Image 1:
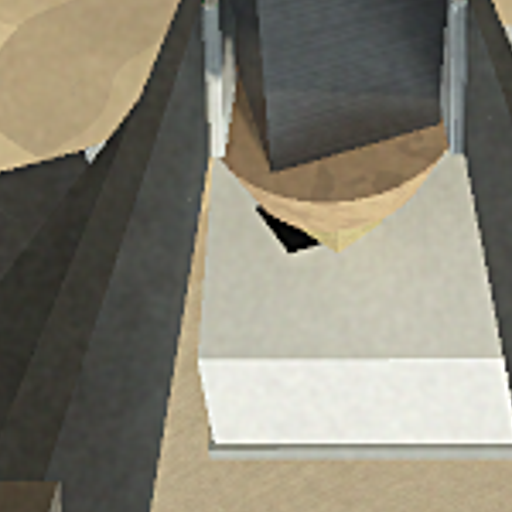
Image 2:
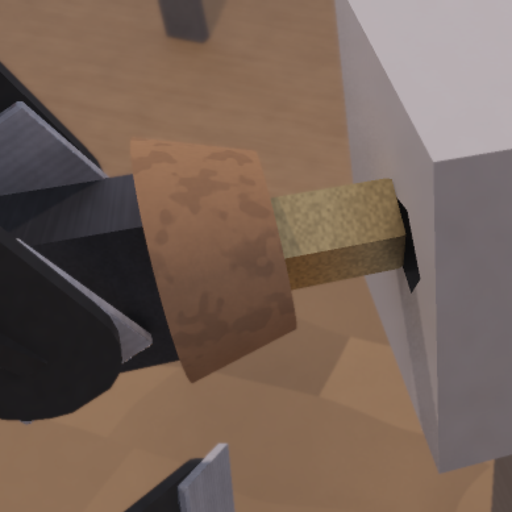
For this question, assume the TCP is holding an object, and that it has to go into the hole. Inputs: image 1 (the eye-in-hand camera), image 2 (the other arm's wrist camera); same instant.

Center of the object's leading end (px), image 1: (337, 212)
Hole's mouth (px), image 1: (305, 208)
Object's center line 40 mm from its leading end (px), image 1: (335, 50)
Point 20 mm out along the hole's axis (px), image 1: (302, 134)
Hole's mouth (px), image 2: (404, 243)
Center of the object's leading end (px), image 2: (394, 218)
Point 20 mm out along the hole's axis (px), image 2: (255, 272)
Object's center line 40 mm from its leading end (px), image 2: (87, 275)
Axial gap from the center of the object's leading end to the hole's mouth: 0.1 mm
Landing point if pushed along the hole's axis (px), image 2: (395, 218)
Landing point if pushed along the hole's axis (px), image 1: (337, 212)
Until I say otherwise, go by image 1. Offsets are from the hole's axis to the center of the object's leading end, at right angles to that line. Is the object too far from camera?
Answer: No
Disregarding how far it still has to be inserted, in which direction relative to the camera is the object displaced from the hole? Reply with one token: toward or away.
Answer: toward
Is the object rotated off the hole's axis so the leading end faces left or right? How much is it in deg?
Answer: 0°
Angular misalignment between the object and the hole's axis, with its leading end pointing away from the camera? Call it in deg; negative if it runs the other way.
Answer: 0
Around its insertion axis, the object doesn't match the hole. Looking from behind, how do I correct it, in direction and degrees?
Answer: Clockwise by 18°
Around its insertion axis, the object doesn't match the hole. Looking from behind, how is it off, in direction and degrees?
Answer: Counter-clockwise by 18°
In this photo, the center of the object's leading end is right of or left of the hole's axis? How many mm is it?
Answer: Right, 4.7 mm
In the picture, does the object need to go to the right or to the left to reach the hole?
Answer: It needs to go to the left.
